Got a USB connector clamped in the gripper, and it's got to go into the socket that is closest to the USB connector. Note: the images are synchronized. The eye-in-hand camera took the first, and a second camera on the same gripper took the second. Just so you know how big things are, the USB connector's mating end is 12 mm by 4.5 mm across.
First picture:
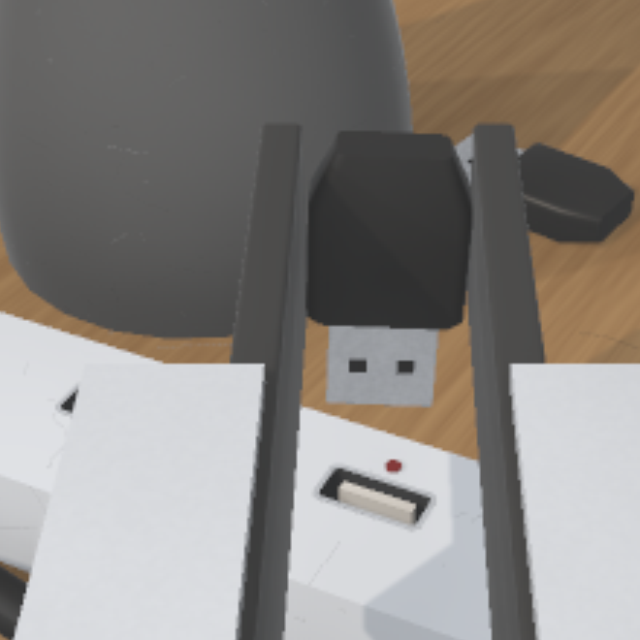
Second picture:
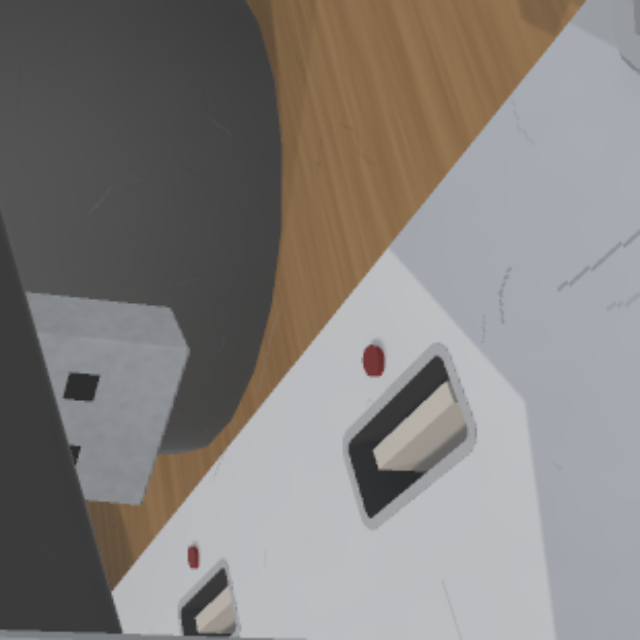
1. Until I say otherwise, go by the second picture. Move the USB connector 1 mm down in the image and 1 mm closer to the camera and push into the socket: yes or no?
No. Swing the USB connector's rear end 3° down in the image, pivoting on its leading end. Turn it 25° clockwise, as seen from its rear end. Then make that move, and push it straight in.

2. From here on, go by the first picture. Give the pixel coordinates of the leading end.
(379, 393)

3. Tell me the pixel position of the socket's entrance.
(374, 496)

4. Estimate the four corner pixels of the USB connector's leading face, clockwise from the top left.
(327, 379), (431, 383), (432, 408), (325, 404)

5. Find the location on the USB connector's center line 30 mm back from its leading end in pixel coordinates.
(392, 167)

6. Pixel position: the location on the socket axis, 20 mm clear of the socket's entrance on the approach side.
(374, 366)

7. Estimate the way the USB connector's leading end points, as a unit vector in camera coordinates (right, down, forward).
[-0.05, 0.84, 0.55]

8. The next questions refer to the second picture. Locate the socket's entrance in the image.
(402, 440)

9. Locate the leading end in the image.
(157, 407)

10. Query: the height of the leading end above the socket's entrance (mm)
15 mm

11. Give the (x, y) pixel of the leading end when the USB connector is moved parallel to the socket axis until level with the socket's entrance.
(395, 419)

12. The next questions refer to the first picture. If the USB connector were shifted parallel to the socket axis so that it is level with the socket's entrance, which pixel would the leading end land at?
(379, 488)
